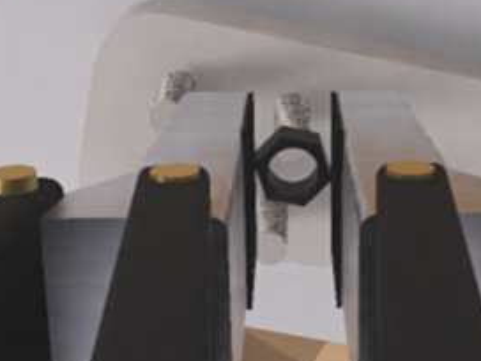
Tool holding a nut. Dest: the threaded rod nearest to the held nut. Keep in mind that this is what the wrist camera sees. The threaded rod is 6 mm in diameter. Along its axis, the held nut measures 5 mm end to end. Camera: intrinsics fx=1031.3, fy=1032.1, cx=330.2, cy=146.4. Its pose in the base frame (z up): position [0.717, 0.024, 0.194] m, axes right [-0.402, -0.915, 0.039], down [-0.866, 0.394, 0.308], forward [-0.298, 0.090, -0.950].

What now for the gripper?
Tilt the nut's back end 3 deg towards the camera, pivoting on its leading end. Shift the nut 1.3 mm away from the camera. Then push it straight on.
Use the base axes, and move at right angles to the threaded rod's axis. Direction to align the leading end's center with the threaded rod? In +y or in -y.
+y
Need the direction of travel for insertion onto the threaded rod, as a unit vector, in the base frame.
[0.00, 0.00, -1.00]
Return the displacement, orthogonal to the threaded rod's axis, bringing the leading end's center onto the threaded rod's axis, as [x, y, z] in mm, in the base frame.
[-1.2, 0.6, 0.0]
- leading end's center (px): [292, 158]
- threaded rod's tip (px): [292, 143]
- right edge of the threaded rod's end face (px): [310, 143]
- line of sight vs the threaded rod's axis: 18 deg
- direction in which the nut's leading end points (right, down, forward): [-0.04, -0.35, 0.93]
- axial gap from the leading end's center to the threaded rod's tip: 11.2 mm
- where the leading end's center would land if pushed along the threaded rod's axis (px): [292, 135]
